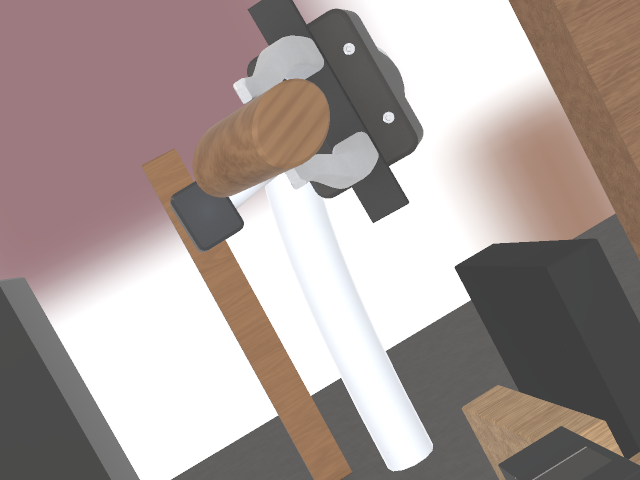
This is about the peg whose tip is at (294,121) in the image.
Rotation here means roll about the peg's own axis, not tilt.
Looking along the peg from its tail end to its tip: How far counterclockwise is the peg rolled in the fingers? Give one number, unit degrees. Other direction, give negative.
-19
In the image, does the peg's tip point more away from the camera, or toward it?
Toward
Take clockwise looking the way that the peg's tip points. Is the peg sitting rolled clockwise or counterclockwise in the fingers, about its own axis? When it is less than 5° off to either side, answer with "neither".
Clockwise
